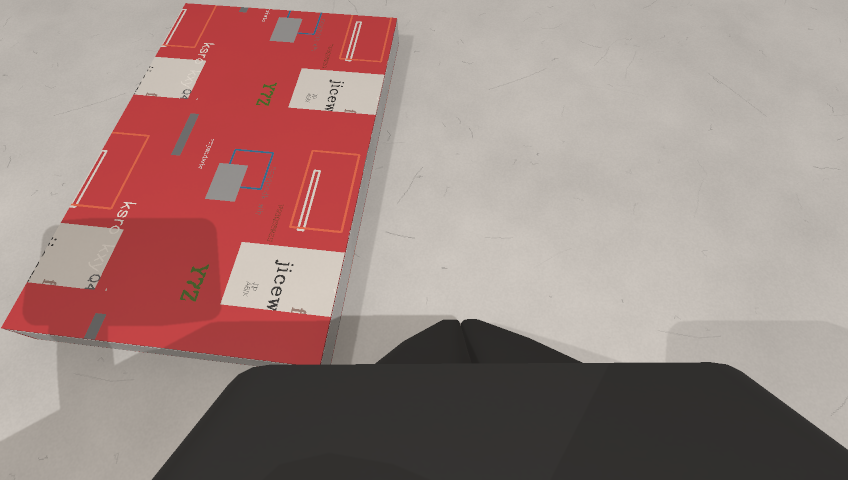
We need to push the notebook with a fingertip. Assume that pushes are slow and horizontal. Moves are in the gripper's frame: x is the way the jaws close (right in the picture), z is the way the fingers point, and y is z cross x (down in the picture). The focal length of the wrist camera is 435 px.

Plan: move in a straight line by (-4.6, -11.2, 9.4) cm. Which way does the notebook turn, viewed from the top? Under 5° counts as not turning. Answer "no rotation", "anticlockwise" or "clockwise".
anticlockwise

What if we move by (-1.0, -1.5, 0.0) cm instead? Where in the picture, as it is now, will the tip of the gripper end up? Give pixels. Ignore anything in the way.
(428, 299)

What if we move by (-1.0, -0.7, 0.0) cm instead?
(428, 324)
